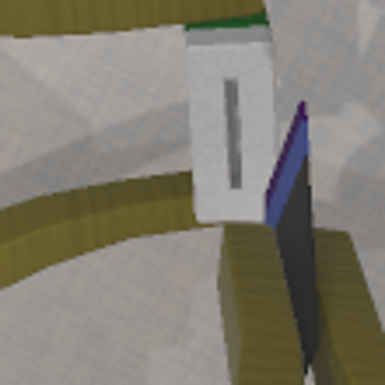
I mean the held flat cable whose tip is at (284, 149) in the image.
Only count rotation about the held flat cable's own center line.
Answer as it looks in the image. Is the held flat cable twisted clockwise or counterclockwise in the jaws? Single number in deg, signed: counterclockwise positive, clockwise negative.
-10
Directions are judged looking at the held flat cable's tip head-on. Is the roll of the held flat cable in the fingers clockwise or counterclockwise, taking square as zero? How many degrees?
counterclockwise, 10 degrees
